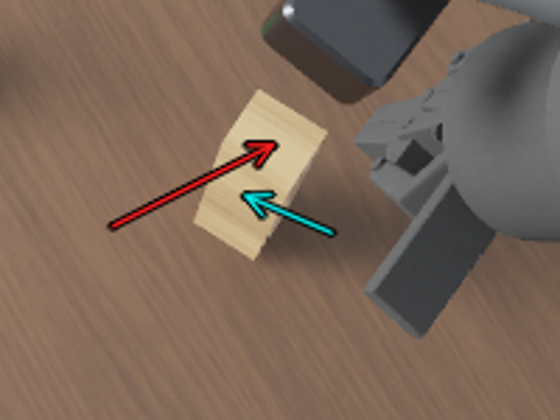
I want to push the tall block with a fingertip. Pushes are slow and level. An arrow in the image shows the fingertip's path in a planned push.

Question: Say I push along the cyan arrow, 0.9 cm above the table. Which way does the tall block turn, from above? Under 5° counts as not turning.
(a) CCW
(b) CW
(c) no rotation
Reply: a
